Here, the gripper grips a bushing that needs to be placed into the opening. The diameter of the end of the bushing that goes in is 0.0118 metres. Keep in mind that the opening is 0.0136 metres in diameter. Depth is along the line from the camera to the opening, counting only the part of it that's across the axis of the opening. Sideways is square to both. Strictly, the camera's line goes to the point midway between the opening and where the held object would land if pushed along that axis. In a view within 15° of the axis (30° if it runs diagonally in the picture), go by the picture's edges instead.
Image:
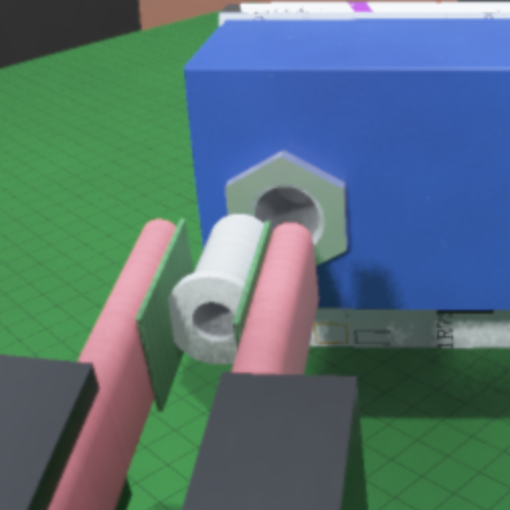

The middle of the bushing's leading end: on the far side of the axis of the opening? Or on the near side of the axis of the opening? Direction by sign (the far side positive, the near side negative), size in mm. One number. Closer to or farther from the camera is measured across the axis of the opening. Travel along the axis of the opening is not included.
-4.6
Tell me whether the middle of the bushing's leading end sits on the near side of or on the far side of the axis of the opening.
Near side
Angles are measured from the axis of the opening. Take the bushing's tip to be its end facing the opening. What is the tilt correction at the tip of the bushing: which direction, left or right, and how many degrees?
Right, 2°
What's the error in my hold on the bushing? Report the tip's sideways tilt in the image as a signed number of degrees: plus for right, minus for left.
-2°
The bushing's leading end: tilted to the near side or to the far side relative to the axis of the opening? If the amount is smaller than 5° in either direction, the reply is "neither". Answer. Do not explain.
neither
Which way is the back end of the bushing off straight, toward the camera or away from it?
Toward the camera, by 4°.
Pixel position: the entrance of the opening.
[285, 219]
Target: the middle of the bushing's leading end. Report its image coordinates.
[241, 243]
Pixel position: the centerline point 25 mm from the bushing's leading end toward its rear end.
[217, 312]
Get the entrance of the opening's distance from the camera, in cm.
19.6 cm
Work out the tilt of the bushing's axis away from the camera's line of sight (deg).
28°
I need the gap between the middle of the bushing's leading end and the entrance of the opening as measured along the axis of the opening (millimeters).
23.4 mm
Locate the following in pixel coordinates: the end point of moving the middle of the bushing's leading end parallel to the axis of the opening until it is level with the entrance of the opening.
[265, 189]
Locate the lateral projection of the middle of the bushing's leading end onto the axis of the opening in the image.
[265, 276]
